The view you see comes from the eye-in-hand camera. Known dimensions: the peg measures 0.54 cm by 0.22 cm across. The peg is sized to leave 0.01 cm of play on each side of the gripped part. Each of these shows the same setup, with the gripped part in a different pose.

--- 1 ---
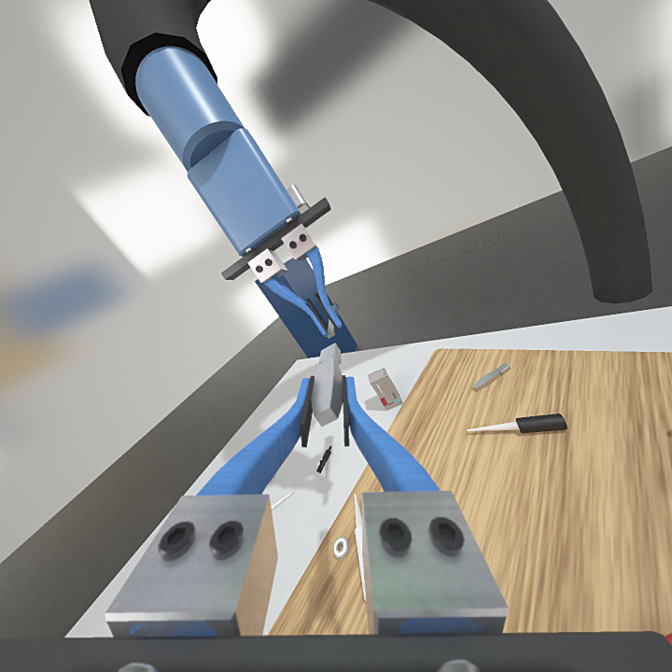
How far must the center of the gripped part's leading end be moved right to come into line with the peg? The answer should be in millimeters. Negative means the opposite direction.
-0.7

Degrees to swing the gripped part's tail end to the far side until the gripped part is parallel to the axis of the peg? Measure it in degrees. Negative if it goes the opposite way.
0

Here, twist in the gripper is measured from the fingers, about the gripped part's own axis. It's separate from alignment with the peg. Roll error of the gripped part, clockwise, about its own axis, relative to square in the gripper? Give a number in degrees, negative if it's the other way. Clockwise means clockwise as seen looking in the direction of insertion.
-29
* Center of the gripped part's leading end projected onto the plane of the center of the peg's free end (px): (332, 337)

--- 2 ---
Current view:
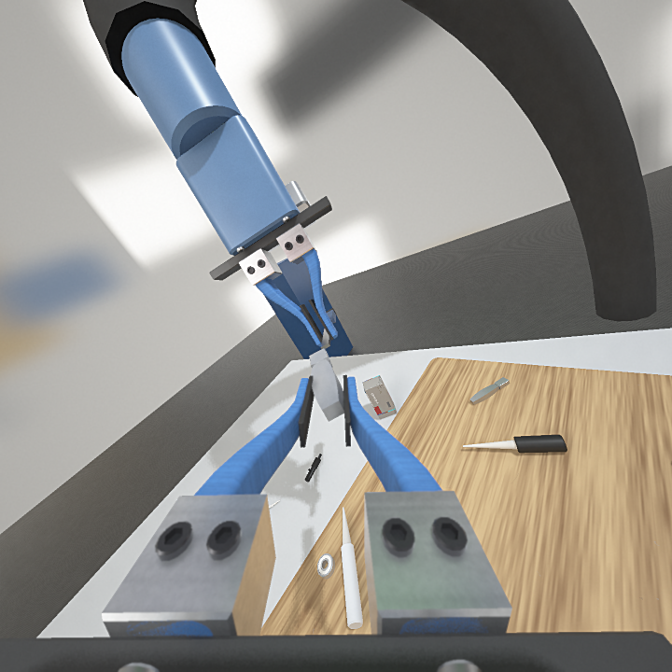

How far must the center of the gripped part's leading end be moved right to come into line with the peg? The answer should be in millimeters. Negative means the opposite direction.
2.6

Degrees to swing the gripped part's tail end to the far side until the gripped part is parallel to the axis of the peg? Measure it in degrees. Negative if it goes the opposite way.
6

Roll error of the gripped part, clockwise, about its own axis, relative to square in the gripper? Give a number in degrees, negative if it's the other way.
-24
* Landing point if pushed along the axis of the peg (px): (320, 349)

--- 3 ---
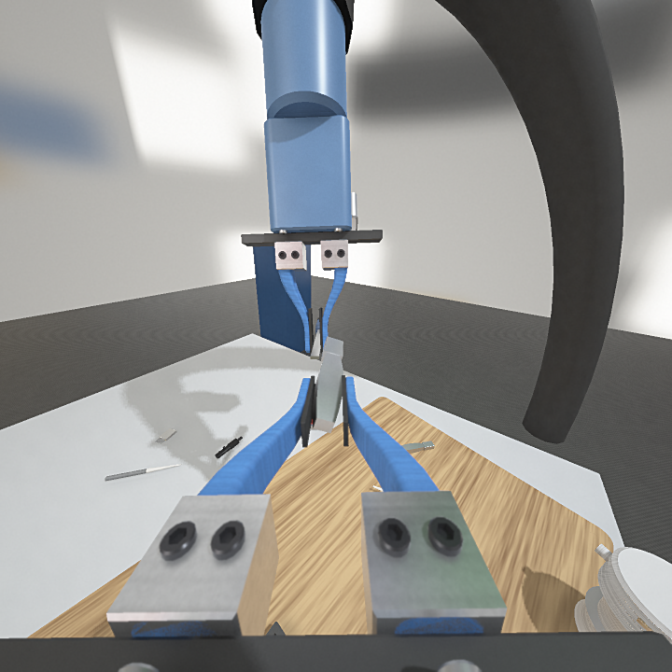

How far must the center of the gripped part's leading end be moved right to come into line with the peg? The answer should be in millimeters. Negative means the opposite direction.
-9.7

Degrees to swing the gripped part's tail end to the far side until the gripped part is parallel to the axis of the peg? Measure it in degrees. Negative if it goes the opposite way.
-8

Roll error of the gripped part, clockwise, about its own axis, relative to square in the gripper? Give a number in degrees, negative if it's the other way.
19
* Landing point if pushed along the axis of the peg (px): (333, 336)

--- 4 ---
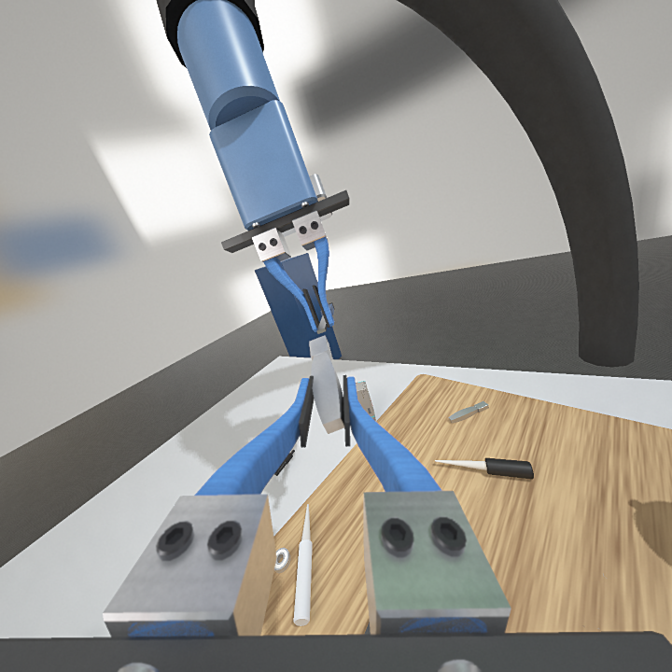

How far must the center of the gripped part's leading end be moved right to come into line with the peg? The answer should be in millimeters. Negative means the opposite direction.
-0.7

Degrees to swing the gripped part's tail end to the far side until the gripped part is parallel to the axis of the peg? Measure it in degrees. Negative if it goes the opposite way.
-8

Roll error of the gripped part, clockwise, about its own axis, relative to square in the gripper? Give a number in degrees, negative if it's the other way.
-18
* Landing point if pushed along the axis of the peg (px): (321, 333)

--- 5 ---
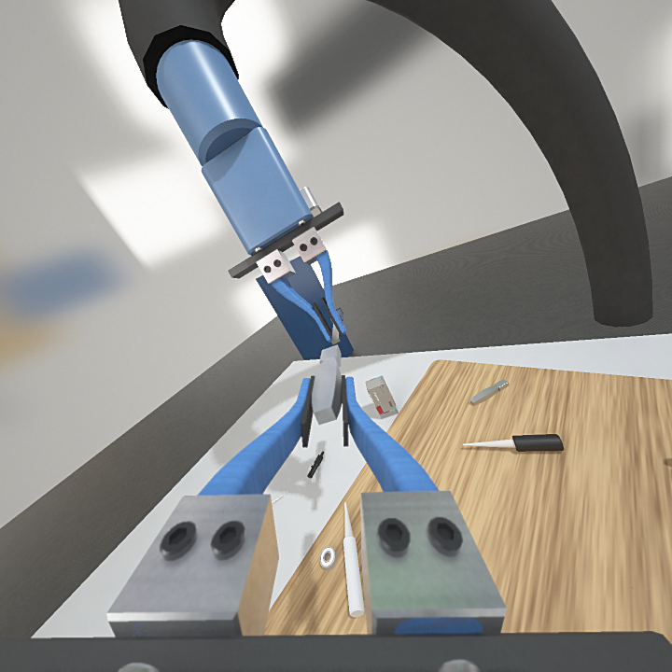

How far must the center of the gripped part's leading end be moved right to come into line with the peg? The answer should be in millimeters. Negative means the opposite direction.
2.0

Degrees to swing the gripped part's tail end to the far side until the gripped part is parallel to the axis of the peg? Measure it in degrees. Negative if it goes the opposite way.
0

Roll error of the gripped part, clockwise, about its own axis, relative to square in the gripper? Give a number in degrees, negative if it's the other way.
-19
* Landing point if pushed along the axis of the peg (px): (332, 340)

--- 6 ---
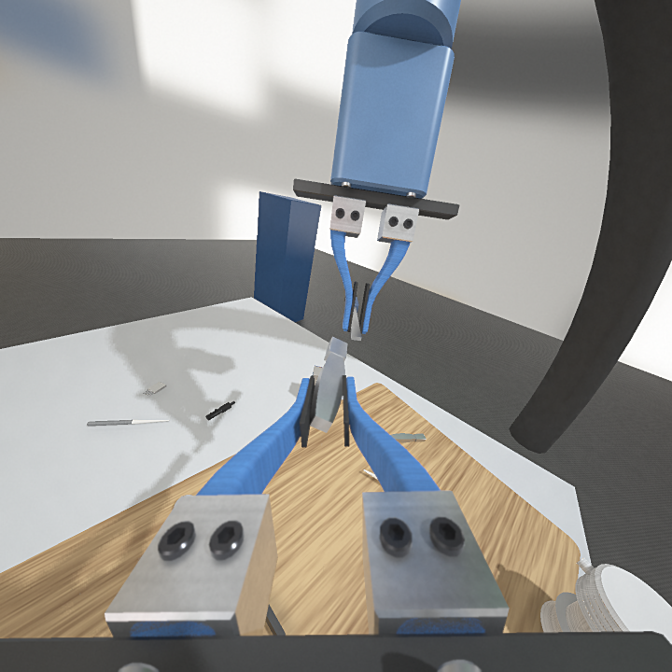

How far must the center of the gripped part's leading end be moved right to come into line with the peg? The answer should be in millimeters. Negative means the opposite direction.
10.4

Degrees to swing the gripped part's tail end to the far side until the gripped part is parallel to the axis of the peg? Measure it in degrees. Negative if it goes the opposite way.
-2

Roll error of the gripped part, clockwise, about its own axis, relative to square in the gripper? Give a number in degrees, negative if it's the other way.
27
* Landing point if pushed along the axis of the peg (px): (337, 343)
